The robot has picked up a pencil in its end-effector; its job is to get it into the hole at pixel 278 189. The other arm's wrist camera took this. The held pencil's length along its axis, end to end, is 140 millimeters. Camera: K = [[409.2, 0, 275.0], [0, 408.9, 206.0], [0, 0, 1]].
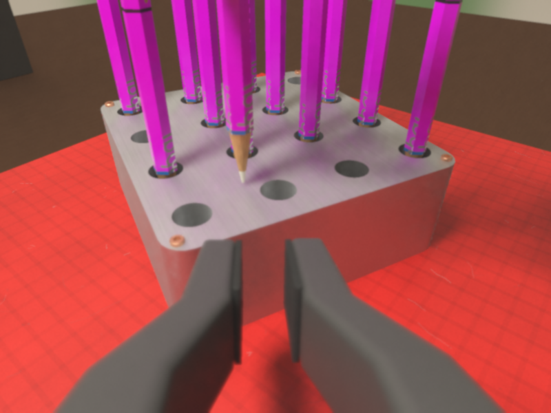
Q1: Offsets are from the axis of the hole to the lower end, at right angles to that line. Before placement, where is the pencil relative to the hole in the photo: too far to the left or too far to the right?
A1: It's too far to the left.

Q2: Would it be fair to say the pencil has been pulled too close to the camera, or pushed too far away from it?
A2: pushed

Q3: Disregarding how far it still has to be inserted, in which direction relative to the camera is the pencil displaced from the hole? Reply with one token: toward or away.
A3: away

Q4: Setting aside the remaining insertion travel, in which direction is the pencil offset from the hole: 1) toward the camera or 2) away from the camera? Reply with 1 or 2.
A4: 2
